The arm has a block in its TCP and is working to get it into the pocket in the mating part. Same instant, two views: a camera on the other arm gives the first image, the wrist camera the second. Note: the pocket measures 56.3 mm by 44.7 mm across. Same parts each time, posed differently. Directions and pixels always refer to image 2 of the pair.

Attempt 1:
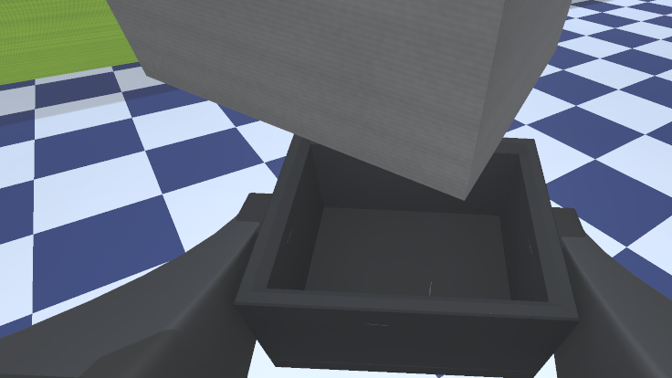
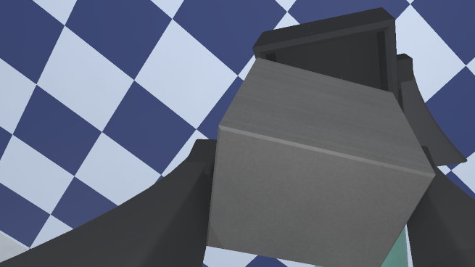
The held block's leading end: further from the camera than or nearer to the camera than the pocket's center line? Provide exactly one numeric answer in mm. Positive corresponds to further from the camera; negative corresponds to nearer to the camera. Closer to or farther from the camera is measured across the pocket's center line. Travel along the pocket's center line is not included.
0.8
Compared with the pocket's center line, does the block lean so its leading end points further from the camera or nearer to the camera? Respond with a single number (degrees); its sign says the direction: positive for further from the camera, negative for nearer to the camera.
0
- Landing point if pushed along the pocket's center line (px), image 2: (313, 91)
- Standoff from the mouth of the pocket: 33.1 mm

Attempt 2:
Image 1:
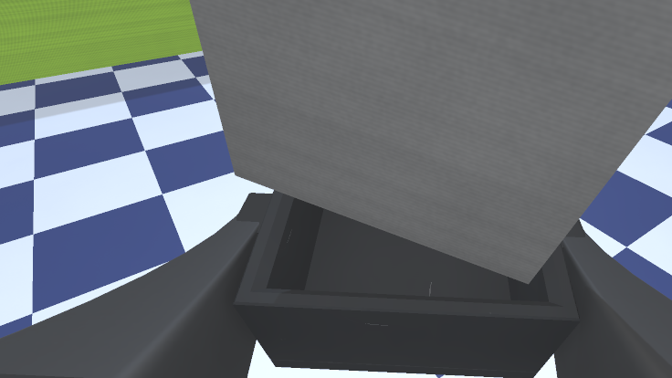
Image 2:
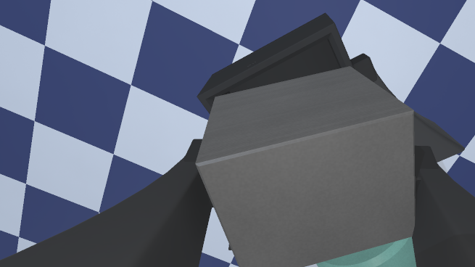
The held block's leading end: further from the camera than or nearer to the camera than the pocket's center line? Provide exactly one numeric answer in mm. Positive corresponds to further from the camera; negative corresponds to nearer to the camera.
0.1
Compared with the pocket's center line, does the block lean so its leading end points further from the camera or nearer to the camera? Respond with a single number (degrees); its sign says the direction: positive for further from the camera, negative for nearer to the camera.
3
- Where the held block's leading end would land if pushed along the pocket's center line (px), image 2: (293, 115)
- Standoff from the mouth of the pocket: 14.4 mm
